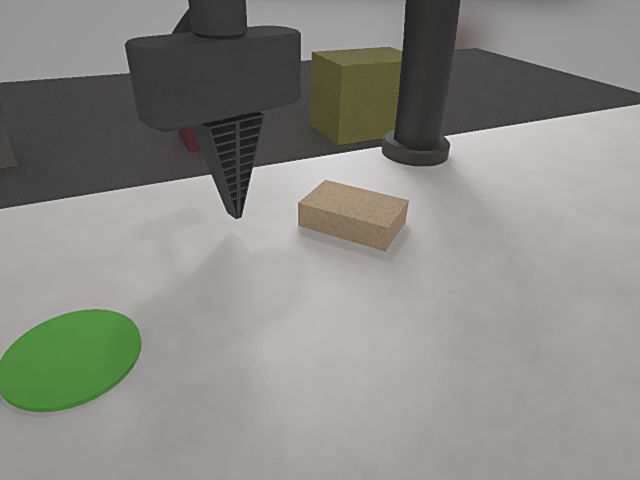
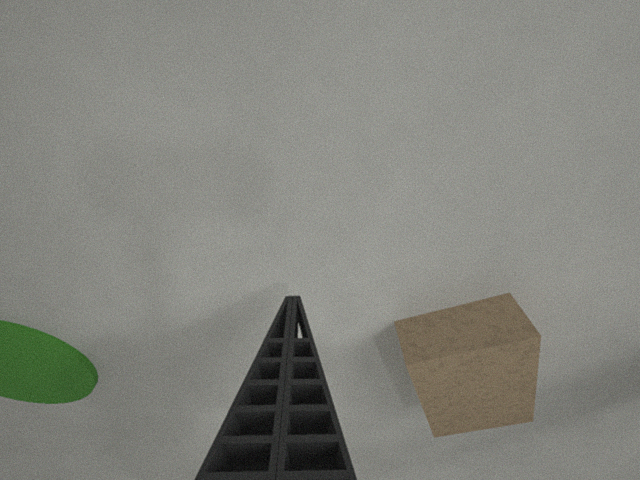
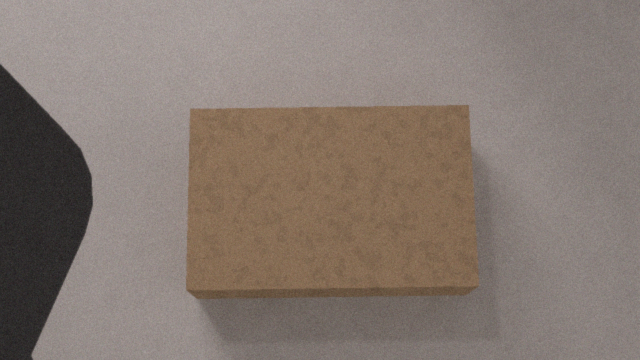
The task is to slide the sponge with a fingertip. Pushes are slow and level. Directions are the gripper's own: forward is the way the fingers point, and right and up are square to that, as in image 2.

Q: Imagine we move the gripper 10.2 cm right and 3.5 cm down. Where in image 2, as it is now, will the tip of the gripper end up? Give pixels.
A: (496, 351)

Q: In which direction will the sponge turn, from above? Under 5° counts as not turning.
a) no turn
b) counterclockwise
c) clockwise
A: c

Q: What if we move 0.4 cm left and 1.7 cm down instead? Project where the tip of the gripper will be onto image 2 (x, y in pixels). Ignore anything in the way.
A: (287, 332)
